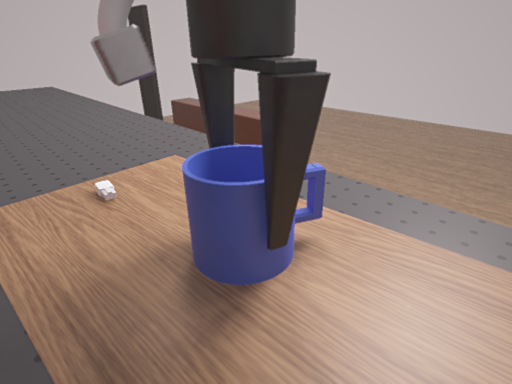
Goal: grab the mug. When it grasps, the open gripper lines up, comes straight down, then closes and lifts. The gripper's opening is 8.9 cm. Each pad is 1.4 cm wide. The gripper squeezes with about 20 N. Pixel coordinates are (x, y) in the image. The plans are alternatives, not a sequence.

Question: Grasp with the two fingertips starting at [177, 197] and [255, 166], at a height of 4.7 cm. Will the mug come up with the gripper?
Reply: No

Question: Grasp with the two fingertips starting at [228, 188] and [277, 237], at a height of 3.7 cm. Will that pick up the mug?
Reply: Yes

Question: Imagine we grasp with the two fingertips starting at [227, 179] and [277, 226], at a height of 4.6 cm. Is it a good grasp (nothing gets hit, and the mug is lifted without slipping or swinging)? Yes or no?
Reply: Yes

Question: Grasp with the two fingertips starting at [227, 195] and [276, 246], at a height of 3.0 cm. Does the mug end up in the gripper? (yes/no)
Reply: yes

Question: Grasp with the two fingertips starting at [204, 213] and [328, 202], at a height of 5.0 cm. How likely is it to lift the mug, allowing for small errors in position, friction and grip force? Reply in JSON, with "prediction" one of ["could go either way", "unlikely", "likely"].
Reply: {"prediction": "unlikely"}

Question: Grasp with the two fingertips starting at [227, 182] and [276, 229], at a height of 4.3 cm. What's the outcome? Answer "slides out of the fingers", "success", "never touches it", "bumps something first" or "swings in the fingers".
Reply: success

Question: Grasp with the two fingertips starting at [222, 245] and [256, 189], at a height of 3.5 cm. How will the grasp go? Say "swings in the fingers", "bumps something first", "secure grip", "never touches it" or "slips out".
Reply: secure grip

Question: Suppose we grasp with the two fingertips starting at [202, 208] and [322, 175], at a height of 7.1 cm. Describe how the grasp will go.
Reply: It slips out as the fingers close.

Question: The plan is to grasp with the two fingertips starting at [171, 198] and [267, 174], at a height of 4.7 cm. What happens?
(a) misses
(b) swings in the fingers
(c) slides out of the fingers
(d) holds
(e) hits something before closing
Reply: c

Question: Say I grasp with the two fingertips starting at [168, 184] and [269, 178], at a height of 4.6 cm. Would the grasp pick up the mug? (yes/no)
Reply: no
